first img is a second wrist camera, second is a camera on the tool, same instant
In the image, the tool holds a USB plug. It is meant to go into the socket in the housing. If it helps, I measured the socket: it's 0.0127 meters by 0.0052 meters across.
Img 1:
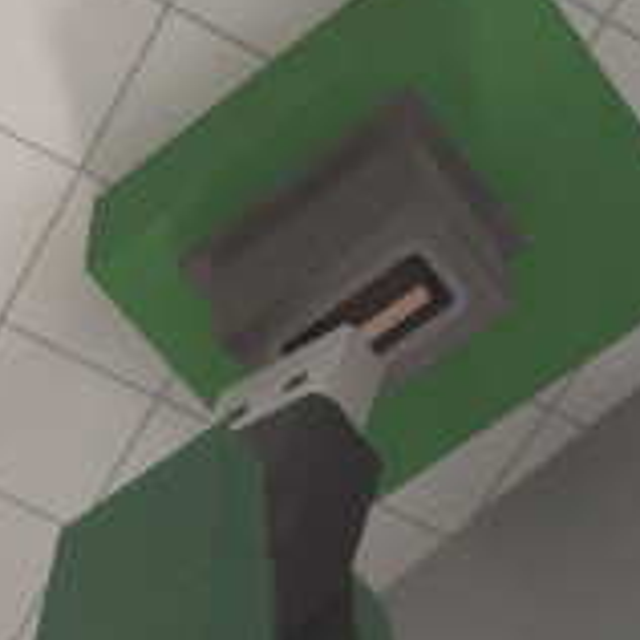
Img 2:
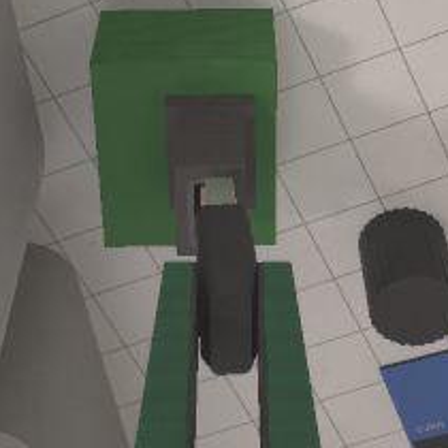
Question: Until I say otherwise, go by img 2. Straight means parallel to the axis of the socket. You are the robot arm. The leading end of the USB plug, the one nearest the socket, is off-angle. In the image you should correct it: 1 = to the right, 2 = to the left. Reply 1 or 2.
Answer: 1
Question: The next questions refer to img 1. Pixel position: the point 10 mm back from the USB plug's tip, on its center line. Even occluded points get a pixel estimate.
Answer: [271, 456]
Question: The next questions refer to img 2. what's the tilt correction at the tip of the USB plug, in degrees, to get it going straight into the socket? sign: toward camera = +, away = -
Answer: +16°
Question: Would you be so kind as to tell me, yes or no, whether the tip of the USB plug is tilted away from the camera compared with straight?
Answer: Yes
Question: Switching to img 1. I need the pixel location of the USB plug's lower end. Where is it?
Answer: [302, 378]
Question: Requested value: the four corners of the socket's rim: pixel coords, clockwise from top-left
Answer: [277, 348], [416, 249], [457, 300], [319, 397]
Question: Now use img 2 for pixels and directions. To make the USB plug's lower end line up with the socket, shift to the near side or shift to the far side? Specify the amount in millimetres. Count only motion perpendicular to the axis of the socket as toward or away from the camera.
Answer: 5 mm to the far side
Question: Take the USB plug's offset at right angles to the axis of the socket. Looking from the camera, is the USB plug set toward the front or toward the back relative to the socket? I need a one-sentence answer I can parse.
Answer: It is set toward the front.
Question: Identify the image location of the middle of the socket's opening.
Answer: [210, 213]
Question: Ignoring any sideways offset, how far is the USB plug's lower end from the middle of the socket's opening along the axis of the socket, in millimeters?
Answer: 5 mm
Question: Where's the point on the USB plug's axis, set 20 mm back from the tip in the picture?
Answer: [226, 285]
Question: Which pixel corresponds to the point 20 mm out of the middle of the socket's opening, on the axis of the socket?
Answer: [207, 314]
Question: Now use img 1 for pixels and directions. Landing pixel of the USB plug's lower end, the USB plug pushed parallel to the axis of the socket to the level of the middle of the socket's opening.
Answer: [298, 348]
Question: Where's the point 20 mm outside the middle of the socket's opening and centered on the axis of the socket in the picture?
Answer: [391, 450]
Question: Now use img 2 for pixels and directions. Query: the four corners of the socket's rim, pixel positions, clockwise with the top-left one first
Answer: [193, 183], [224, 183], [226, 242], [195, 242]
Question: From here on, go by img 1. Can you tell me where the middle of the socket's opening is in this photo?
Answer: [366, 324]
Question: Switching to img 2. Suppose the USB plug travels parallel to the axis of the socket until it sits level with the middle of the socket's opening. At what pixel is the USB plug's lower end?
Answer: [219, 189]
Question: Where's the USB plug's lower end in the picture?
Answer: [218, 213]
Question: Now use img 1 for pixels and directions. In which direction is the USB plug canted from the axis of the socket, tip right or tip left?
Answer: right
